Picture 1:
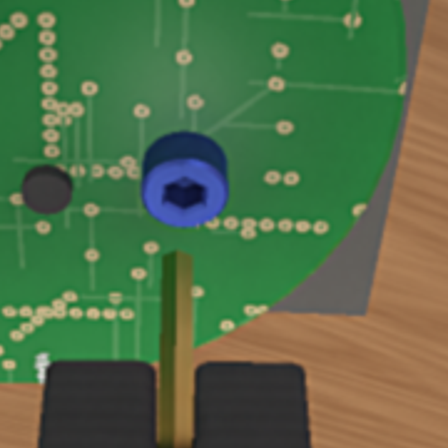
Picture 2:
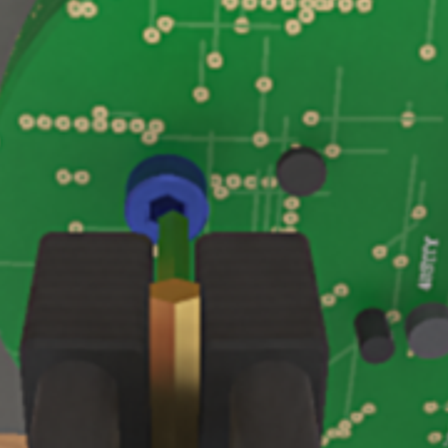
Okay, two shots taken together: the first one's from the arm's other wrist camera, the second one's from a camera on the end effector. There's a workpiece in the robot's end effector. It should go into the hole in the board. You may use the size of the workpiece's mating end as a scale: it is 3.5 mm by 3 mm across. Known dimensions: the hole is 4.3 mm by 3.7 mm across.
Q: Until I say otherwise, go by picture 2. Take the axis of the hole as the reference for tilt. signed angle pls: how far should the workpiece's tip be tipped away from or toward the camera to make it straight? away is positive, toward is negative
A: -7°
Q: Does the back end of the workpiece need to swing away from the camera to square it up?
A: Yes
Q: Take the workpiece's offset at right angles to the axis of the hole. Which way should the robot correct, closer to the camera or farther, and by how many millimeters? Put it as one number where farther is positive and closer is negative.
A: +2.7 mm
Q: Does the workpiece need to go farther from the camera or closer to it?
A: Farther from the camera, by 2.7 mm.
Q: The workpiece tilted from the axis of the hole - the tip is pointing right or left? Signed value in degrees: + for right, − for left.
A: 0
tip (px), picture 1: [177, 259]
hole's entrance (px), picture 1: [184, 196]
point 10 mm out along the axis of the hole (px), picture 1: [184, 262]
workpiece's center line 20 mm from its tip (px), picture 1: [174, 432]
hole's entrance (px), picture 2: [166, 213]
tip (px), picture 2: [173, 225]
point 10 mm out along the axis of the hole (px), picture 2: [165, 266]
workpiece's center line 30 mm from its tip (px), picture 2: [174, 388]
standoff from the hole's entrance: 6.6 mm
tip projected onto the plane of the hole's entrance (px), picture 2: [173, 191]
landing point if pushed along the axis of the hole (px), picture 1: [177, 216]
